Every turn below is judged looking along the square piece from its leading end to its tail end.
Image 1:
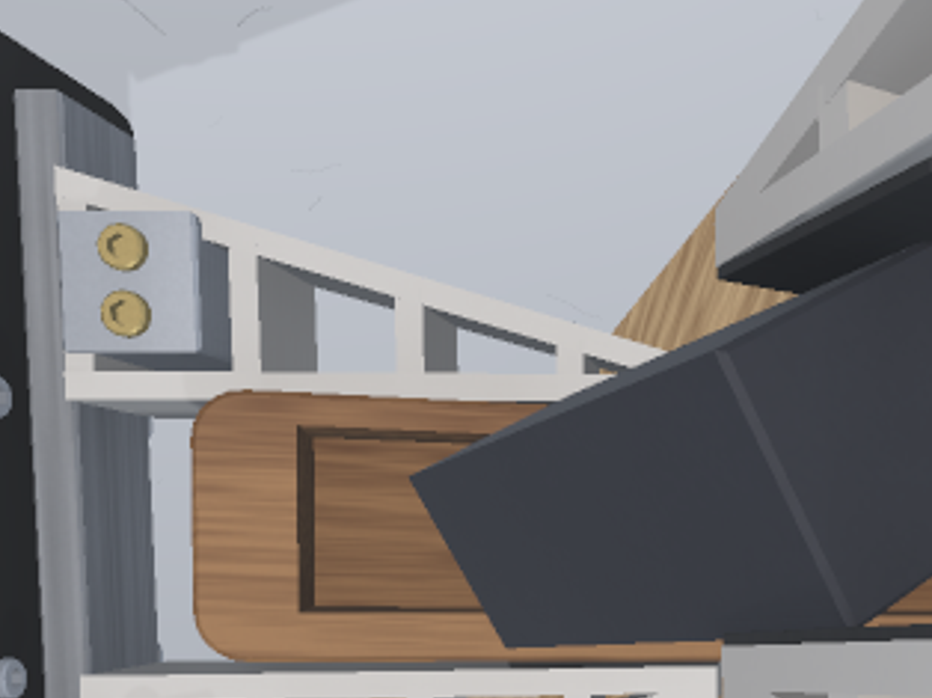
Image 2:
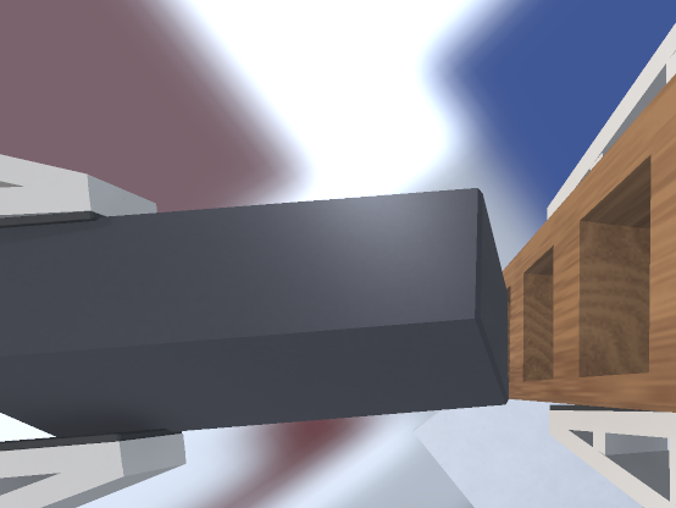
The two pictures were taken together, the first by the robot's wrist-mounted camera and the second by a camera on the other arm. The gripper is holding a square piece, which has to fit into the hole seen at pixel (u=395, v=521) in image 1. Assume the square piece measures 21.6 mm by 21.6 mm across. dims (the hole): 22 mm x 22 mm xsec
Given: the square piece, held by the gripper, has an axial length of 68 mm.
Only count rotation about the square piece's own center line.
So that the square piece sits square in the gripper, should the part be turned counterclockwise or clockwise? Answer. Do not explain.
counterclockwise

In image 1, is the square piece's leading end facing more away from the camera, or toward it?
away

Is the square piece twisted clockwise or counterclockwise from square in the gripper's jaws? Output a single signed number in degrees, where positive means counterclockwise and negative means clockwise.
-30
